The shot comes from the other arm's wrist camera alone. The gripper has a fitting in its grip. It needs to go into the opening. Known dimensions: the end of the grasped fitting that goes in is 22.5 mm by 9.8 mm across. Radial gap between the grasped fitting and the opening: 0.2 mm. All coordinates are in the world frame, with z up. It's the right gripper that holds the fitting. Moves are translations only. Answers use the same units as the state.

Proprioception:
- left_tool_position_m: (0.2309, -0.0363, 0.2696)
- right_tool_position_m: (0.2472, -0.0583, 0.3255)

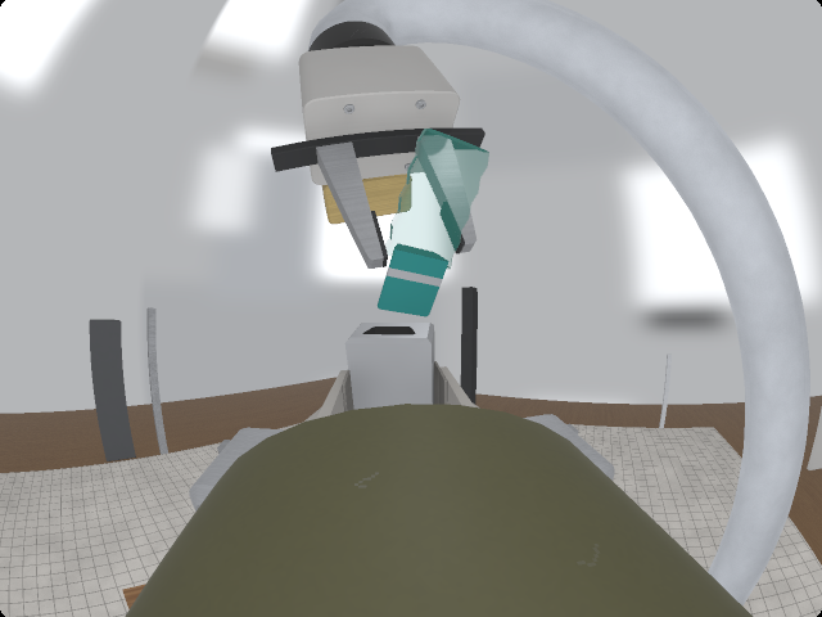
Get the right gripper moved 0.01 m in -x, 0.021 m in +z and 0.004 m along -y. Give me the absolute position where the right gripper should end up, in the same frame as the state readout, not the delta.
(0.2372, -0.0623, 0.3465)
